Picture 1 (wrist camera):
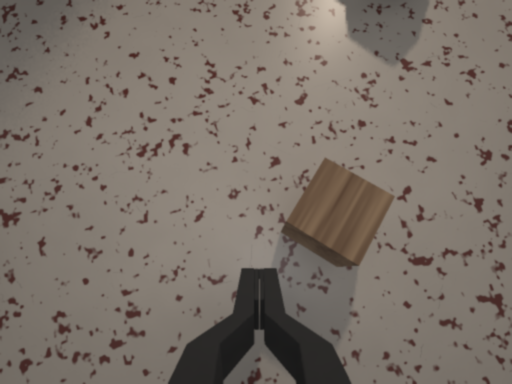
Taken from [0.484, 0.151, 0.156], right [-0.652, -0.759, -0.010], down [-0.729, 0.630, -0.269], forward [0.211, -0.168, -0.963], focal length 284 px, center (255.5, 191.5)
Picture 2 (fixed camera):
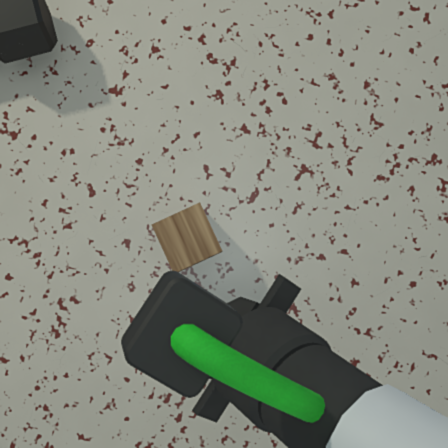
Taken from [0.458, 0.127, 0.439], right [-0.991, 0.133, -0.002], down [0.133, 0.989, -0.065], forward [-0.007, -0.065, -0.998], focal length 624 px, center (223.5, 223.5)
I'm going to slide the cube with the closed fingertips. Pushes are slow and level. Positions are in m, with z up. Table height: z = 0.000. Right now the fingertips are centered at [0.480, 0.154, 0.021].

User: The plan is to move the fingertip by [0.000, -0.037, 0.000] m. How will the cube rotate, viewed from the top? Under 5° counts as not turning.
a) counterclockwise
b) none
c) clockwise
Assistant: b
